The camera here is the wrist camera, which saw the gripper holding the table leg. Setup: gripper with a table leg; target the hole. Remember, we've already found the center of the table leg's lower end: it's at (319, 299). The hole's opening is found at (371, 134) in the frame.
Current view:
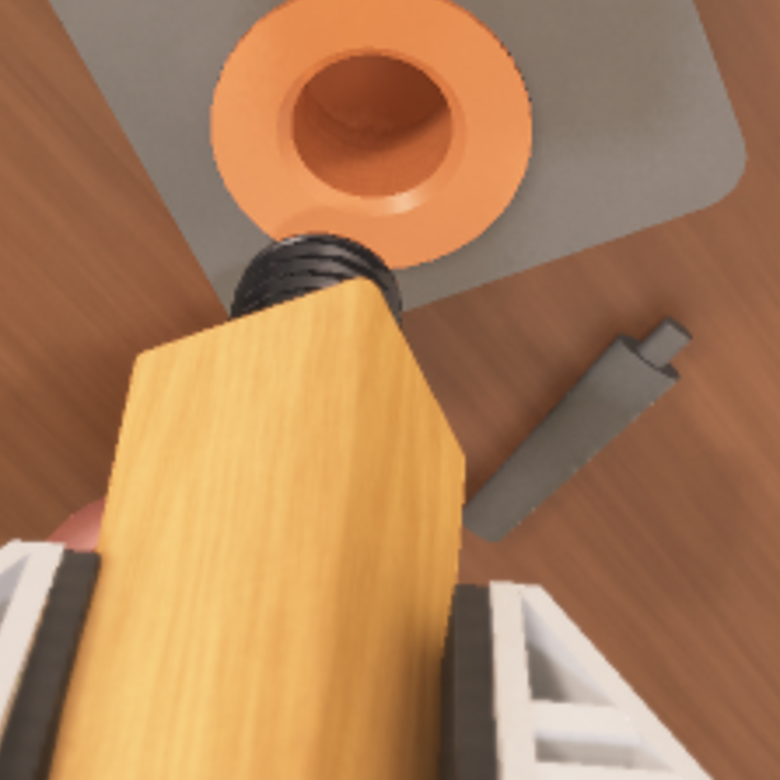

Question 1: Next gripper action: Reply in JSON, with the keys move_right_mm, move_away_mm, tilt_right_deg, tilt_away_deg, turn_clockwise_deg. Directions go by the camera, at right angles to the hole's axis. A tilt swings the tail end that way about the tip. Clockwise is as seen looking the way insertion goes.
{"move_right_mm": 3.2, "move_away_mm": -9.1, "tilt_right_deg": 0, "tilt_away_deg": 0, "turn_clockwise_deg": 0}
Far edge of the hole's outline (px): (363, 204)
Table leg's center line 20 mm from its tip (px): (299, 445)
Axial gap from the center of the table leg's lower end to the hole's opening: 17 mm
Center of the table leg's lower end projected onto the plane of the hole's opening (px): (332, 206)
